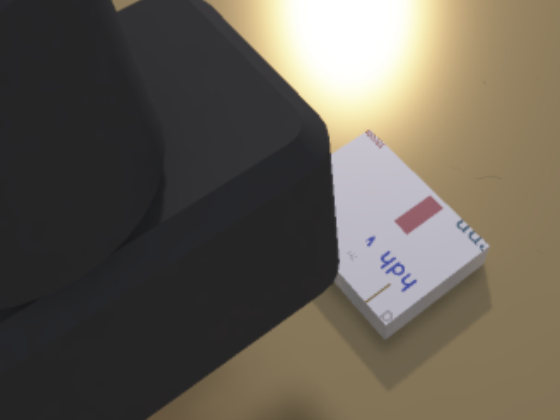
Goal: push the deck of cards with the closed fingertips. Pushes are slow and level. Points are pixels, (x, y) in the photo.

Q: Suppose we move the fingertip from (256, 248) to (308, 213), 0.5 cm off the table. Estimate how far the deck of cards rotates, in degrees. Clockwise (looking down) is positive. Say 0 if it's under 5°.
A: 18
